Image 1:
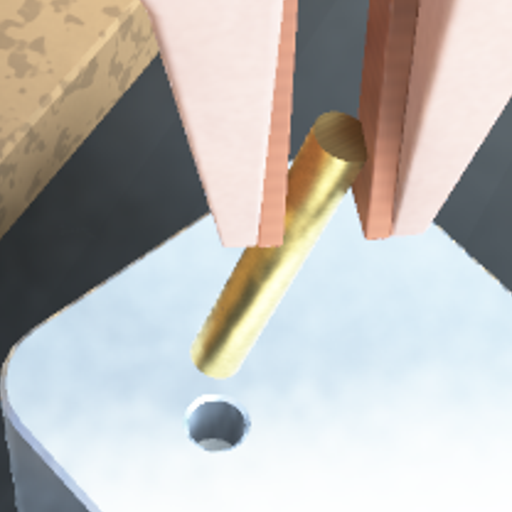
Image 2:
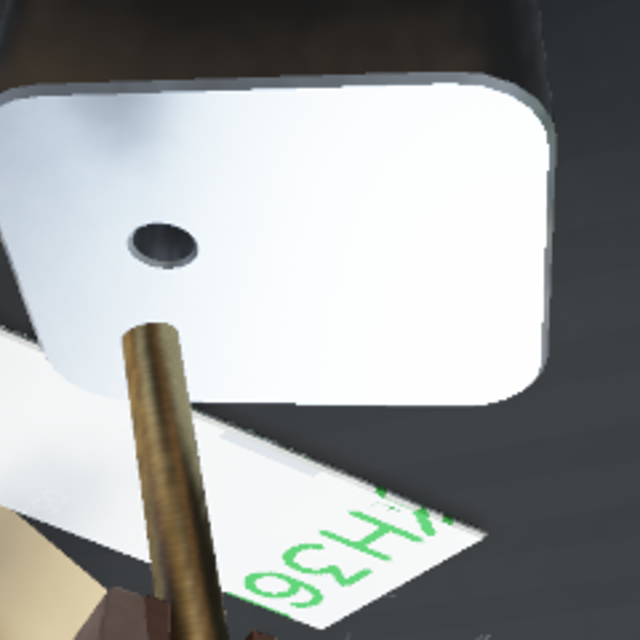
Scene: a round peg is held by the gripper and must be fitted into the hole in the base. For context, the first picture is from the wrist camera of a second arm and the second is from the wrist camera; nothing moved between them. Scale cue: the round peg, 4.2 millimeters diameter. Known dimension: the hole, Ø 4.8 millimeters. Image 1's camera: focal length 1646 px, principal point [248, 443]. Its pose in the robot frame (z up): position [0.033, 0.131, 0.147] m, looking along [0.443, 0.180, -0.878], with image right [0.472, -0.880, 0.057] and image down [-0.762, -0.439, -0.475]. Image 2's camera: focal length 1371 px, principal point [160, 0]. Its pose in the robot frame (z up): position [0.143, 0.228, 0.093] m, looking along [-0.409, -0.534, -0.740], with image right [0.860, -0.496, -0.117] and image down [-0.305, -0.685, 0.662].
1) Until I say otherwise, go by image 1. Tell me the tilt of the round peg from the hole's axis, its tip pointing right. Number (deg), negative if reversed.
-16
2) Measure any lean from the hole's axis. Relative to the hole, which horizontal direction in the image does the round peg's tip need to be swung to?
Right
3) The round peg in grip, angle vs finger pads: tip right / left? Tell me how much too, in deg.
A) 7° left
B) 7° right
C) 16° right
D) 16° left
D
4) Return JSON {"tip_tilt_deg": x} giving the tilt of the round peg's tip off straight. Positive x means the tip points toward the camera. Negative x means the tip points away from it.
{"tip_tilt_deg": 4}
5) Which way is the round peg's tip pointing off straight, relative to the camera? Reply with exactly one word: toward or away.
toward
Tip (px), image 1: [215, 355]
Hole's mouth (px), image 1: [217, 422]
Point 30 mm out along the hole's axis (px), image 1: [235, 206]
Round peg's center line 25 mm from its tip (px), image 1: [332, 156]
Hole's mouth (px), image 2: [162, 246]
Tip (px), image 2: [149, 337]
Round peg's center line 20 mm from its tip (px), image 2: [193, 627]
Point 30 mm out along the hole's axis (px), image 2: [105, 639]
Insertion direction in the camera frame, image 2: [0.12, -0.66, 0.74]
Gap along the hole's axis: 0.90 cm
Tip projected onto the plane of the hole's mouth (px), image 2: [164, 237]
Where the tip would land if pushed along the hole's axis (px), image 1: [211, 412]
